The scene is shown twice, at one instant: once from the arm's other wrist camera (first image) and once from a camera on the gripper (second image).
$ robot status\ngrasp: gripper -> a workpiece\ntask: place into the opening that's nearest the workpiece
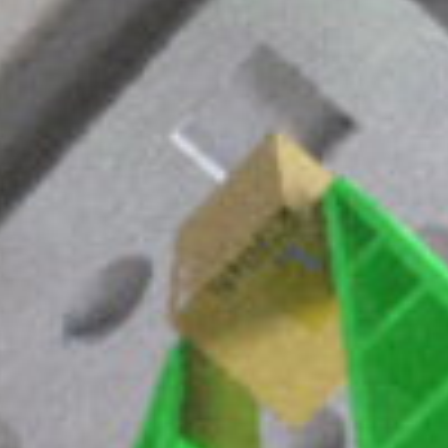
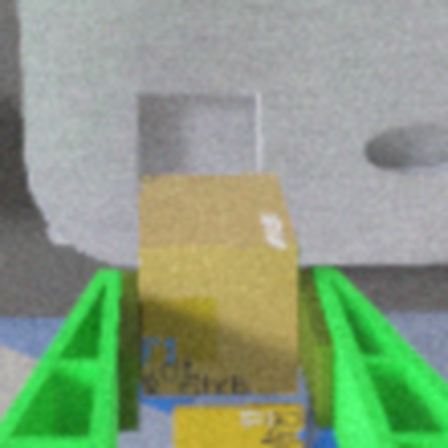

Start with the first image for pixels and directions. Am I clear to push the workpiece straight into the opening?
Yes. It's lined up and straight, so guide it straight in.
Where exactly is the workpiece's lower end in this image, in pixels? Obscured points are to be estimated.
(279, 226)
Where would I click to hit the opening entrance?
(266, 131)
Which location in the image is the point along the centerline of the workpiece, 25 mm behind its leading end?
(289, 309)
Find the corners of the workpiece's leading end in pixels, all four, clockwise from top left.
(274, 125), (384, 221), (283, 324), (174, 230)
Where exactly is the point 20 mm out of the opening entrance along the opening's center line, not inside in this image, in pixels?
(272, 174)
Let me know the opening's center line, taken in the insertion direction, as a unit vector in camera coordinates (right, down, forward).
[0.02, -0.17, 0.98]
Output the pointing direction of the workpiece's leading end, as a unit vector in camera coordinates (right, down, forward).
[0.03, -0.17, 0.98]
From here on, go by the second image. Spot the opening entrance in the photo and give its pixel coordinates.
(198, 154)
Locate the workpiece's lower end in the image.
(209, 238)
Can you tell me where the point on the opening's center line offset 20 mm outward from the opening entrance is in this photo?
(203, 192)
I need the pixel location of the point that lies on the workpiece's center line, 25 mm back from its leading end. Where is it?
(218, 314)
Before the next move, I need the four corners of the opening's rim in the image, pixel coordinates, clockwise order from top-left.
(138, 98), (257, 95), (258, 209), (141, 211)
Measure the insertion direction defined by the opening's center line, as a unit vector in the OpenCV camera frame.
[0.02, -0.17, 0.98]
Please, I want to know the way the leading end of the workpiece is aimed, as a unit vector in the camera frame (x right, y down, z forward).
[0.02, -0.18, 0.98]
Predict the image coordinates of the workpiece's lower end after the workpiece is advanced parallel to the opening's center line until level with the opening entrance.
(198, 153)
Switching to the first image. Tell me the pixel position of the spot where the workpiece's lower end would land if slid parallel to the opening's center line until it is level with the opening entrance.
(267, 131)
